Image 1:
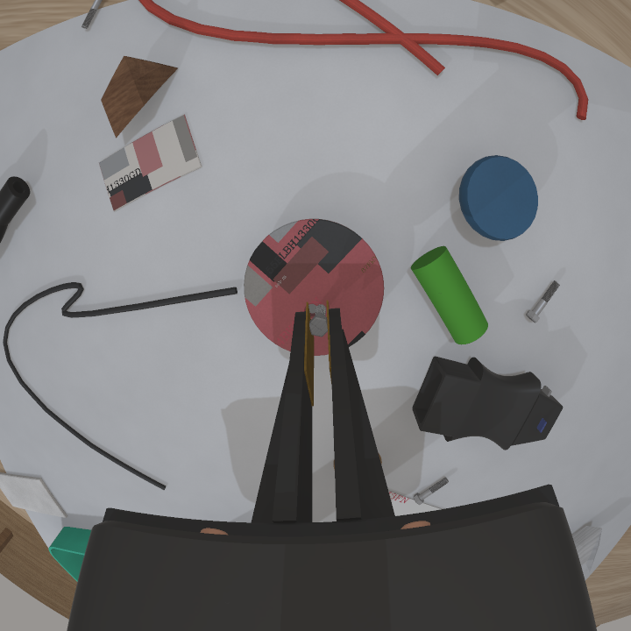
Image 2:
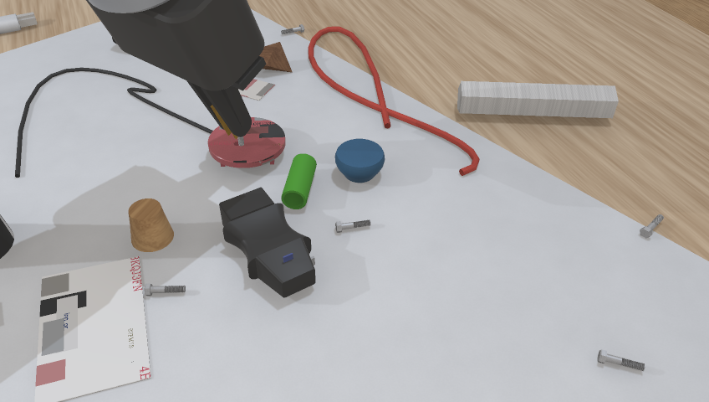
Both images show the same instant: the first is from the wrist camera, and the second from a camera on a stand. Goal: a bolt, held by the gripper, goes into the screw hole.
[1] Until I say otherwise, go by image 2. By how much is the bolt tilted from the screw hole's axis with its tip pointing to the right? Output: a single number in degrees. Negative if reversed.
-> 0

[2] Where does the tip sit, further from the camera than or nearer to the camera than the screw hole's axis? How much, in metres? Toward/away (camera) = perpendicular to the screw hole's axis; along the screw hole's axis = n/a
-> 0.0025 m nearer

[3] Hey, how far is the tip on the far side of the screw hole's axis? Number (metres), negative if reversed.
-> -0.0025
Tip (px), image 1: (320, 309)
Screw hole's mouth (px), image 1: (311, 310)
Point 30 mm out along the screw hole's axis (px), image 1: (306, 338)
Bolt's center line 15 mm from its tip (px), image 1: (319, 321)
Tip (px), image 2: (241, 144)
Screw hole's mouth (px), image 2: (237, 143)
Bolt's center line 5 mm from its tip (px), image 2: (240, 138)
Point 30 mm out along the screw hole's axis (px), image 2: (232, 106)
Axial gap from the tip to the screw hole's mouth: 0.0004 m
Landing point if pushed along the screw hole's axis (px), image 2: (241, 144)
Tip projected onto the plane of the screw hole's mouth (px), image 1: (320, 308)

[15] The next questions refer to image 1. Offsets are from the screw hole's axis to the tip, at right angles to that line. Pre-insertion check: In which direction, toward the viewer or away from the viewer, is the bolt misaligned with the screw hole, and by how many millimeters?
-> Toward the viewer, 1.2 mm
